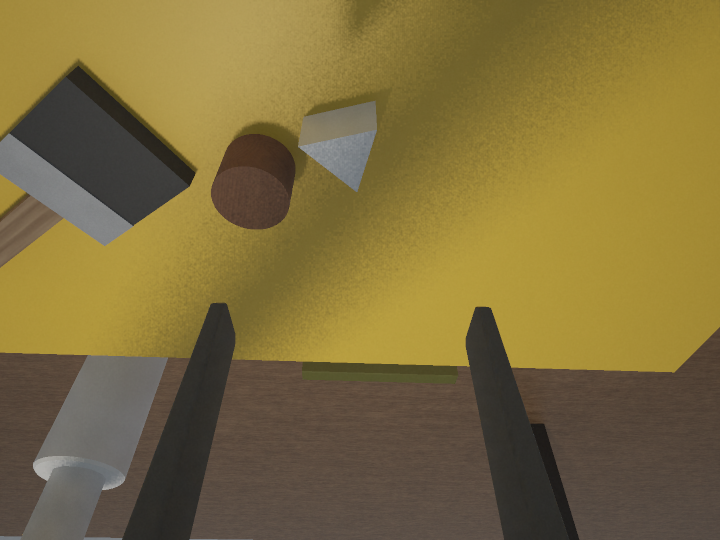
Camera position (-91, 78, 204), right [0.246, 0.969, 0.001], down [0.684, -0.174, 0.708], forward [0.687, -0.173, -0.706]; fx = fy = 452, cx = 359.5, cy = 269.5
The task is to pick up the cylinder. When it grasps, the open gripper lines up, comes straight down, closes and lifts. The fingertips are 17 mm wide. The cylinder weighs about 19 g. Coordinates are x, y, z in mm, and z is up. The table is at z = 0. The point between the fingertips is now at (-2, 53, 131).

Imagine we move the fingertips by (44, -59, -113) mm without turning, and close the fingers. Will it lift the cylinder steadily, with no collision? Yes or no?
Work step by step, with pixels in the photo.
Open fingertips: (207, 219) and (326, 221)
Their height above the table: 18 mm
Way in: clear.
The fingers overlap it by 11 mm from their tips.
They only catch its edge, so the first finger pushes it aside.
Answer: No
